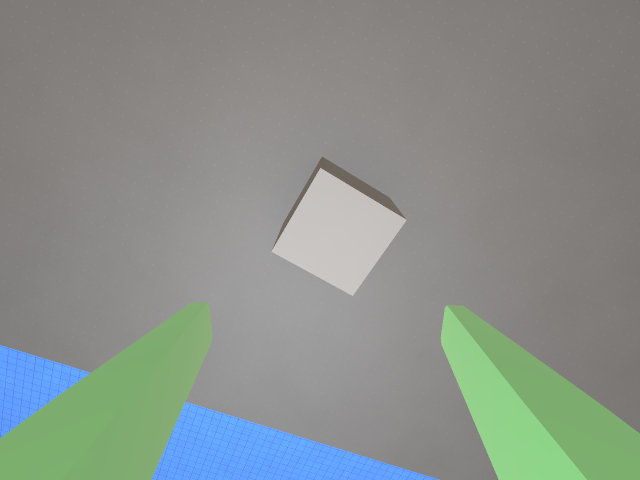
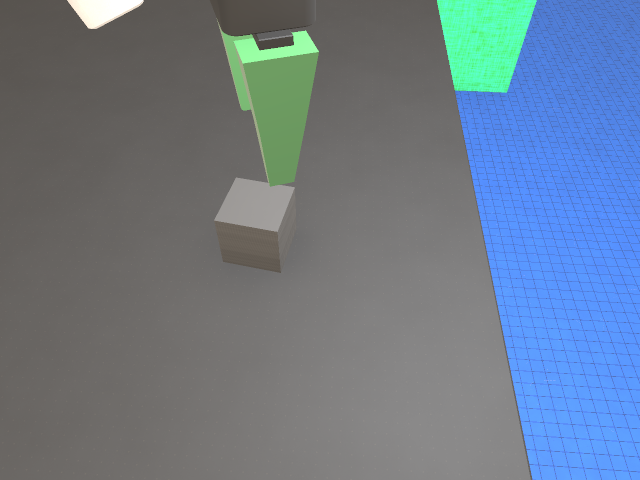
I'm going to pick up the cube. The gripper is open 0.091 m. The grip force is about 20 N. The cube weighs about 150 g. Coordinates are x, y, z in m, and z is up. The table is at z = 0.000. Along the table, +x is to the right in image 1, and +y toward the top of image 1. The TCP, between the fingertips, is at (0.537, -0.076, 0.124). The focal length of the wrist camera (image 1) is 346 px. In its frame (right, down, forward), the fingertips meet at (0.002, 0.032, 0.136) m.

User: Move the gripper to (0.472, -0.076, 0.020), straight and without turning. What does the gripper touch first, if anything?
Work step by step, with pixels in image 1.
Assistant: Path of the gripper's tip: (326, 321) to (230, 234)
Height above the table: 0.124 m to 0.020 m
After 0.081 m, a finger hits the cube at (331, 244).
Answer: The cube
